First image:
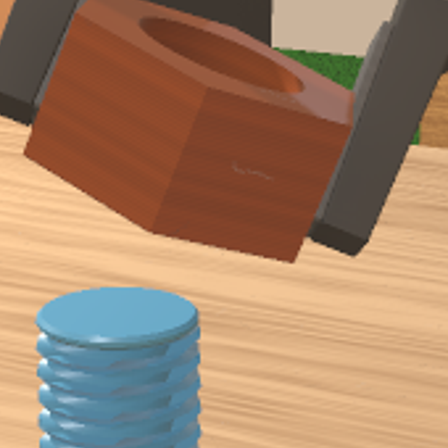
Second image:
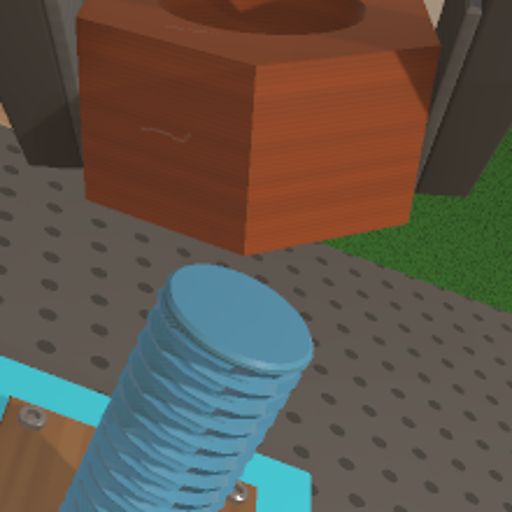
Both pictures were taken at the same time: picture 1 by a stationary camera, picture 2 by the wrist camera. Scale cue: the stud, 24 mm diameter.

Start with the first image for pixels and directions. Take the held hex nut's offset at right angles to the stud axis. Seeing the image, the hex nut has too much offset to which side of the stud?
The right

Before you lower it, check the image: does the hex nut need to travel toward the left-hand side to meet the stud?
Yes

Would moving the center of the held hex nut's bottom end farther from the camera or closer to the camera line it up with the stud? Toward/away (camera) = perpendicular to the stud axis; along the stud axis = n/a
Farther

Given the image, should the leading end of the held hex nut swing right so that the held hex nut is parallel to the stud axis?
Yes

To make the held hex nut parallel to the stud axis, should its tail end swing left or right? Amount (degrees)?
Left, 21°

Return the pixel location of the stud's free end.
x=118, y=310

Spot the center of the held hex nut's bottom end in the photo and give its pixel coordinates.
x=168, y=189

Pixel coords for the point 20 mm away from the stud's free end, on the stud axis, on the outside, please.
x=115, y=174

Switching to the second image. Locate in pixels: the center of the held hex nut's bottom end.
x=250, y=174

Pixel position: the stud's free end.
x=242, y=312

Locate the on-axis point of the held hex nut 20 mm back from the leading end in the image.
x=260, y=5

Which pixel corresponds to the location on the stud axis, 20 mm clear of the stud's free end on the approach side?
x=307, y=189

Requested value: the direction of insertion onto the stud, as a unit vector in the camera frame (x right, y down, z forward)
[-0.42, 0.68, 0.60]

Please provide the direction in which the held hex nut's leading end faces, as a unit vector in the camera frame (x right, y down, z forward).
[-0.07, 0.75, 0.66]

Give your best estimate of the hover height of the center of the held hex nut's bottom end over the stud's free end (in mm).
18.3 mm

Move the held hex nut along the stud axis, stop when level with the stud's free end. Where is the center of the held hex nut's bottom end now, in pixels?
x=194, y=288

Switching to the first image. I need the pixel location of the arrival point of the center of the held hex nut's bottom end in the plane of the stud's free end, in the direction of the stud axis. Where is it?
x=169, y=314
